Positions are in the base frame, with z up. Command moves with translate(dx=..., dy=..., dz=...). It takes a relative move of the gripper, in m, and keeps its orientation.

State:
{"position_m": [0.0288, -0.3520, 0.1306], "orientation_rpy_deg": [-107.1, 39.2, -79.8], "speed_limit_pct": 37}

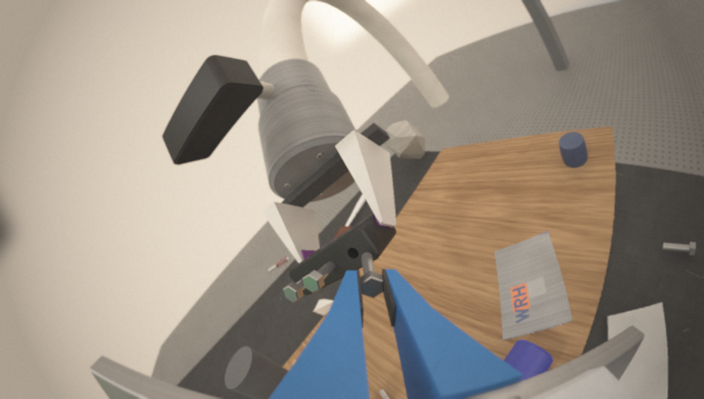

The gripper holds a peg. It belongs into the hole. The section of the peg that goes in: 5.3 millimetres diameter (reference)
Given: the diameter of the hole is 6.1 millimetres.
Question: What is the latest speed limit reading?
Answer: 37%
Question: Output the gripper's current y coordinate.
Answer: -0.3520
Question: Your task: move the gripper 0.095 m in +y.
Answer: translate(dx=0.0000, dy=0.0950, dz=0.0000)
